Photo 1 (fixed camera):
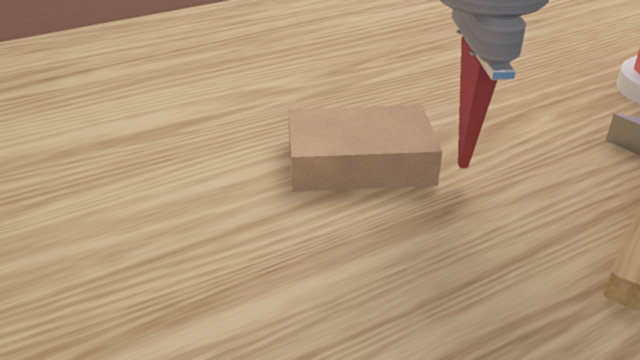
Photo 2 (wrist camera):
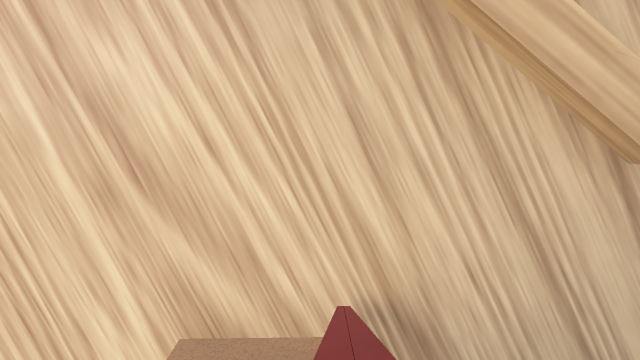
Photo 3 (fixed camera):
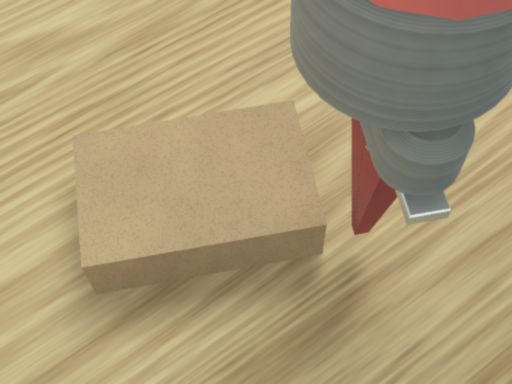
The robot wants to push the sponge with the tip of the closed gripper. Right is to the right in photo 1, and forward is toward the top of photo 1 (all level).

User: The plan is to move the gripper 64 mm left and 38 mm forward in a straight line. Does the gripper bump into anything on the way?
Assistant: Yes
